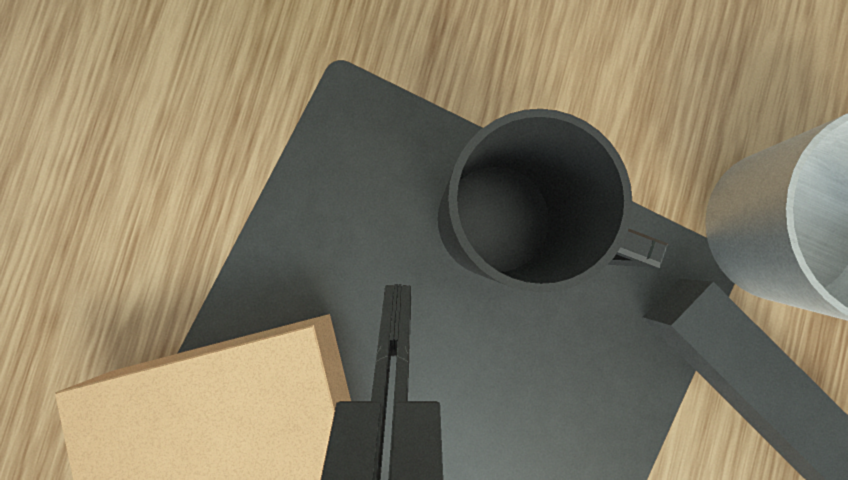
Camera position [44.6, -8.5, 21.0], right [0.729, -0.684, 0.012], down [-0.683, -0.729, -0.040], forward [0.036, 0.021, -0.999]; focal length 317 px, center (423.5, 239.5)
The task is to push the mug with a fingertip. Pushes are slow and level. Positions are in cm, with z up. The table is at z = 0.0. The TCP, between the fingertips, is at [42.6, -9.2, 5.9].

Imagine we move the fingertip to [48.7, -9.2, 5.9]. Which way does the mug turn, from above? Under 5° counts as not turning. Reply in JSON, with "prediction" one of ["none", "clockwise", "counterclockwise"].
{"prediction": "clockwise"}

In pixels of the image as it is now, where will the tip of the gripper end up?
[491, 204]

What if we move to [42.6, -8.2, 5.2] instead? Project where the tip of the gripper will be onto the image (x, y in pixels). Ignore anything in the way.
[385, 276]

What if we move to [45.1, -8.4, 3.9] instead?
[425, 245]

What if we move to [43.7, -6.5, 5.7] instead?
[378, 236]

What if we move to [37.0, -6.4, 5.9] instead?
[271, 331]
